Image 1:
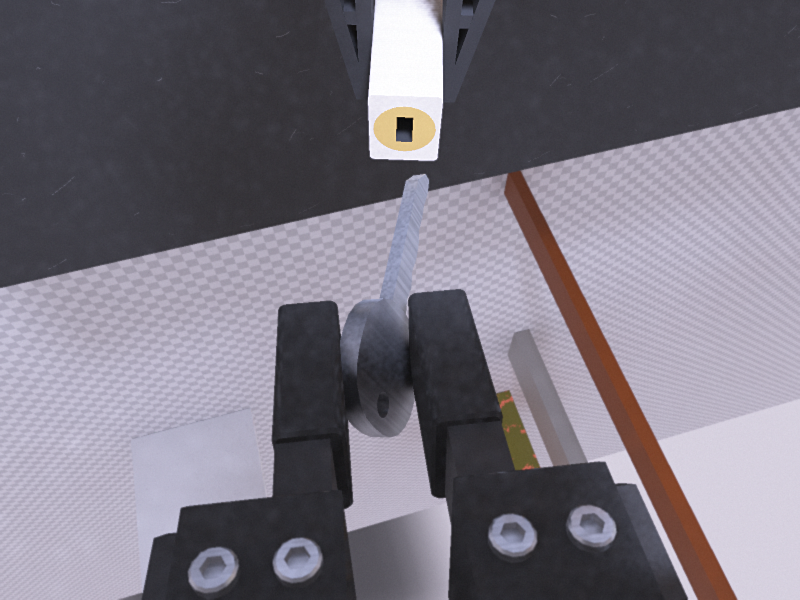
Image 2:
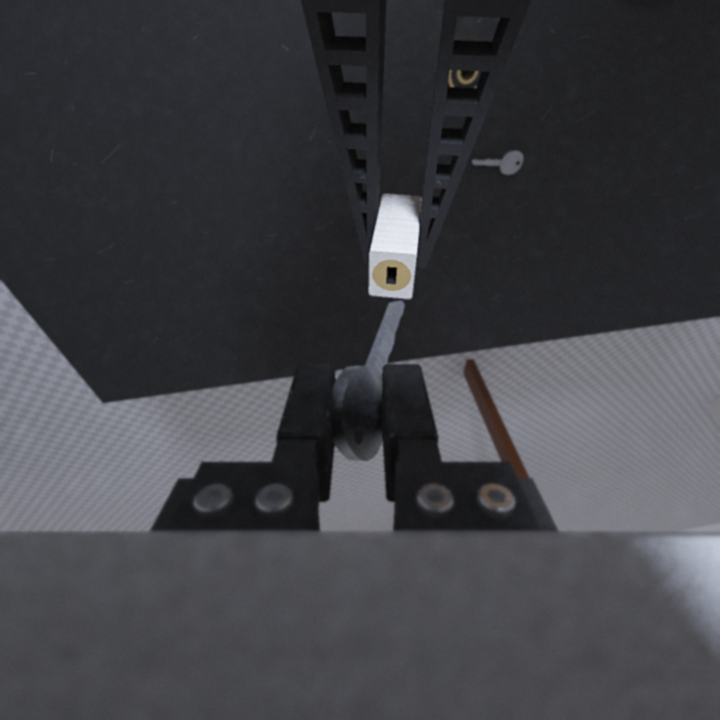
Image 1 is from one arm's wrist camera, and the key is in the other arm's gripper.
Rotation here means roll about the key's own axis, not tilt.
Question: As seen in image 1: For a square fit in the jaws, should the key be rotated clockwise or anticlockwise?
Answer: clockwise

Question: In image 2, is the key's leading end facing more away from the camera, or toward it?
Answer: away
